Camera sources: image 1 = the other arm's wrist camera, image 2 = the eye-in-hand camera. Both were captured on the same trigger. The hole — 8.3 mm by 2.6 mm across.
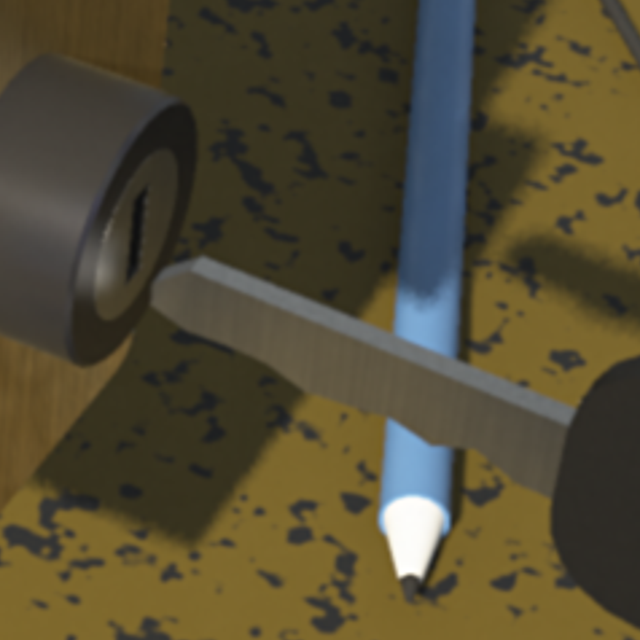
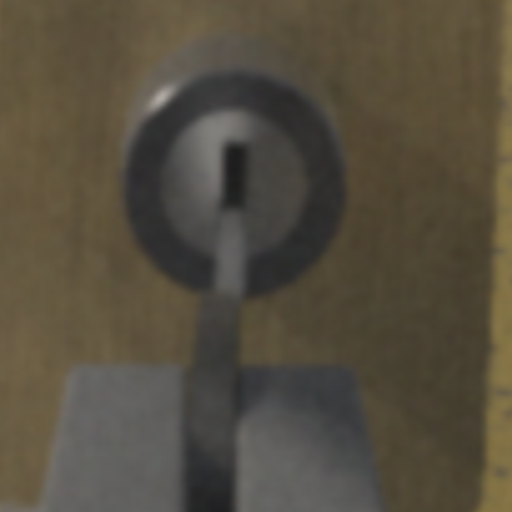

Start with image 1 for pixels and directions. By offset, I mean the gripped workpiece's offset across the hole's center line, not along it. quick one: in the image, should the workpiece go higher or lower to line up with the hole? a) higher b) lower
a
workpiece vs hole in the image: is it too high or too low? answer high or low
low
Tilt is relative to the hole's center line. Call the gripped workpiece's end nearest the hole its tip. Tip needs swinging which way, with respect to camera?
Toward the camera.
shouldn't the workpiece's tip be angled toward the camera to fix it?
yes
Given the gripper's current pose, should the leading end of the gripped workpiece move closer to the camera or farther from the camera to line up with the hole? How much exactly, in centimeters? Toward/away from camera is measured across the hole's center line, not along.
closer, 0.3 cm
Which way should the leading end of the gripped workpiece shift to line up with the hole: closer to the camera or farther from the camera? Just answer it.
closer
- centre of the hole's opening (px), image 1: (136, 234)
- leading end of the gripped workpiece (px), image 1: (157, 286)
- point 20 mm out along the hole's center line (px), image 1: (381, 326)
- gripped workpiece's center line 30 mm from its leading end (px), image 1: (521, 437)
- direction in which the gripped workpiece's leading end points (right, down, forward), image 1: [-0.88, -0.36, 0.32]
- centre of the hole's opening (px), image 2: (233, 185)
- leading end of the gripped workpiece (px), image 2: (233, 240)
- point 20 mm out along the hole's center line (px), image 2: (237, 276)
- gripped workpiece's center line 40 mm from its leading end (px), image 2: (218, 461)
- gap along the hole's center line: 0.2 cm
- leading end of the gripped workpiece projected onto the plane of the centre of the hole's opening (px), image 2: (233, 231)
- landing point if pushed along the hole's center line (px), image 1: (133, 277)
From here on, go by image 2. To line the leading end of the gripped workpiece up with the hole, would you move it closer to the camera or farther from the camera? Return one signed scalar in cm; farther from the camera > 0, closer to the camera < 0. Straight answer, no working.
-0.4
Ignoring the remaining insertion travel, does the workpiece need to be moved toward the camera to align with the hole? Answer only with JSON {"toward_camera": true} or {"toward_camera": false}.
{"toward_camera": true}
